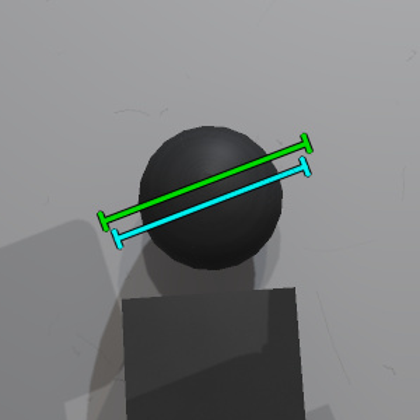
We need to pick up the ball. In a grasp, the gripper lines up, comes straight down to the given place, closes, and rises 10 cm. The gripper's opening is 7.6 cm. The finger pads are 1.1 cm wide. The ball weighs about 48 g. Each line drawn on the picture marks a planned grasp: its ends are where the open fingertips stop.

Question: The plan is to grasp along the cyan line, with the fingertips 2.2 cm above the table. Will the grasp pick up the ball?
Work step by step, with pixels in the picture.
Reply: Open fingertips: (117, 238) and (305, 166)
Way in: clear.
The fingers overlap it by 3.2 cm from their tips.
Width at the pads: 5.3 cm
Once gripped, the pads press on it head-on.
Weight: about 48 g
Center of mass: (210, 198), 0.1 cm horizontally from the middle of where it's gripped
The pads can hold that.
Answer: Yes.
